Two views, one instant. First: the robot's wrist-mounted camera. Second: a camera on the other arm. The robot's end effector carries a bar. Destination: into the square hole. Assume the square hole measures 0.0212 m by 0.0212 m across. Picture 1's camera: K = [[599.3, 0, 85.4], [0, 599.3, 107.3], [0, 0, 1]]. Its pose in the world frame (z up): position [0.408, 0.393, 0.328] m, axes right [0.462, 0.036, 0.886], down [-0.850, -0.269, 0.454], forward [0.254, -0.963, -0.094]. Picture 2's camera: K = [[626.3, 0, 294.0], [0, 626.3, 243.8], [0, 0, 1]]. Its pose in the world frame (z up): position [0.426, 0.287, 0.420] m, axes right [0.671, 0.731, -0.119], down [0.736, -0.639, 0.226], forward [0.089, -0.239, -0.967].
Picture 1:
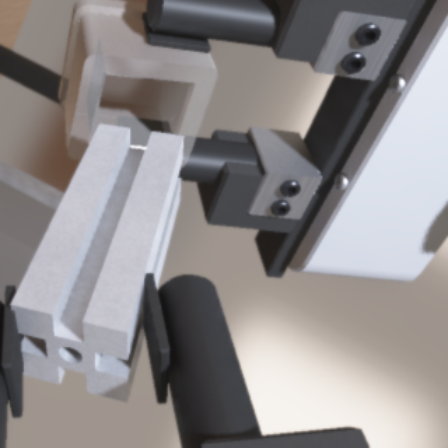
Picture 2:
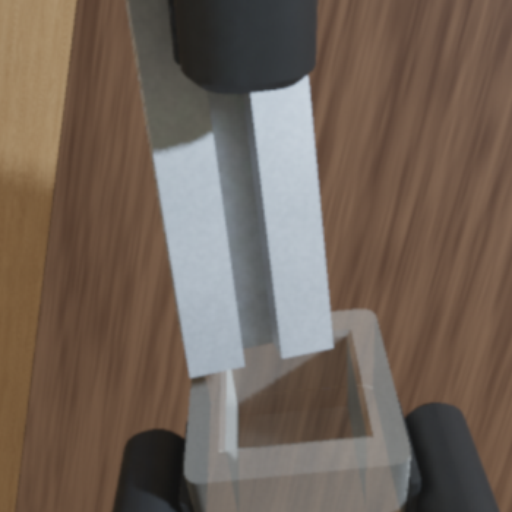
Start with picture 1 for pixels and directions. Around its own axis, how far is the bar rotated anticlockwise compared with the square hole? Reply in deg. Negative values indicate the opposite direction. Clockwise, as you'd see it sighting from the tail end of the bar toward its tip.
12
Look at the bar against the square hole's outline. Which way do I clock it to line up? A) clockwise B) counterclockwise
A
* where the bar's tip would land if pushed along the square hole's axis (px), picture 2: (257, 387)
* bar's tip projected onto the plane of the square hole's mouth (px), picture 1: (134, 132)
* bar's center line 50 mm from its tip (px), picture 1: (76, 337)
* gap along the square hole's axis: 11.7 mm
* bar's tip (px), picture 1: (140, 163)
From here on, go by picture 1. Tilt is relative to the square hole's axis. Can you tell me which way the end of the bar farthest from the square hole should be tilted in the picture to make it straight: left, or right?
Right
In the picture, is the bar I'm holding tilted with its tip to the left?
No
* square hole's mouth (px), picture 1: (139, 115)
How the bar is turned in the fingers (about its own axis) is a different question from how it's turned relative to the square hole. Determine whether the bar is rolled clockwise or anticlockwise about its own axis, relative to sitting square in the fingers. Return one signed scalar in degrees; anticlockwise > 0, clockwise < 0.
-1
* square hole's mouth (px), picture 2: (291, 384)
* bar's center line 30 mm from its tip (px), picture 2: (223, 135)
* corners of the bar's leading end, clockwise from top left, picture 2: (178, 323), (297, 301), (333, 347), (190, 378)
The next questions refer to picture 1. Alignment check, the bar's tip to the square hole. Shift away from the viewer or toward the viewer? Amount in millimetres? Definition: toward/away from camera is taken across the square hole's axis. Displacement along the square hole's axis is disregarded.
toward, 5.1 mm
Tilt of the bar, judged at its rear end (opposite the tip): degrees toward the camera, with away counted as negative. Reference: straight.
6°
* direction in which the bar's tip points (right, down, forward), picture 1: [0.29, -0.54, 0.79]
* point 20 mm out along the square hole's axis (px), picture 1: (151, 169)
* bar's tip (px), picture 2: (250, 335)
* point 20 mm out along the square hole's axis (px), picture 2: (282, 290)
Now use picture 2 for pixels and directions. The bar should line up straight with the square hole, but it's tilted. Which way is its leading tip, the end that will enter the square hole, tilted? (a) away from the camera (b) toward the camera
b
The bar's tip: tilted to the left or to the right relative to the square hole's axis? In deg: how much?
right, 1 degree
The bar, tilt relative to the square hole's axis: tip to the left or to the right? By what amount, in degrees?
right, 1 degree
